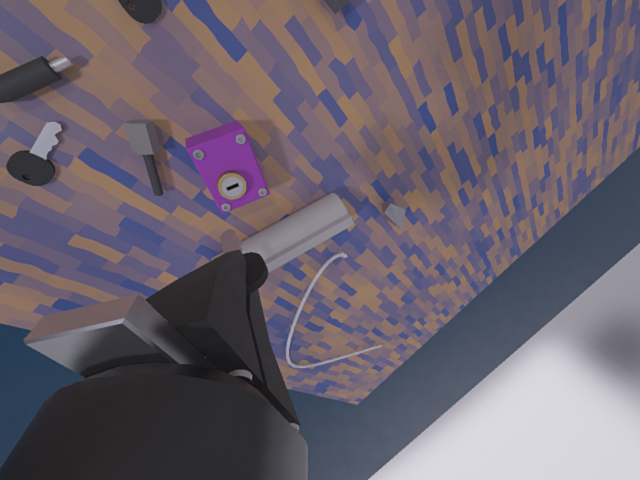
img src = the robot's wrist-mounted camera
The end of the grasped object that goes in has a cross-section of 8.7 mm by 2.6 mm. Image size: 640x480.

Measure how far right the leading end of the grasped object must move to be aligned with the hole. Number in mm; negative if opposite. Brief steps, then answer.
Tip at (228, 231), hole at (232, 186)
Gap along the axis ≈ 70.2 mm
Pushed straight in, it lands at (213, 183)
Its miss has a component of 16.8 px left
Scale that way ≈ 1.46 px/mm
Offset = 16.8 / 1.46 = 11.5 mm
Answer: 11.5

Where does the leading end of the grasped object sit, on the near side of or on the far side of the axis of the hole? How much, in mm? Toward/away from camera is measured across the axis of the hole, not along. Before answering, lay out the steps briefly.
Tip at (228, 231), hole at (232, 186)
Gap along the axis ≈ 70.2 mm
Pushed straight in, it lands at (213, 183)
Its miss has a component of 8.6 px to the near side
Scale that way ≈ 1.37 px/mm
Offset = 8.6 / 1.37 = 6.3 mm
Answer: 6.3 mm to the near side

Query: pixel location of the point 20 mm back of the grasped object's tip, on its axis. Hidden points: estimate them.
(234, 253)

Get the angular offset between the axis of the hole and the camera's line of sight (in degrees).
22

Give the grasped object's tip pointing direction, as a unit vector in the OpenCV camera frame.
[-0.40, -0.50, 0.77]
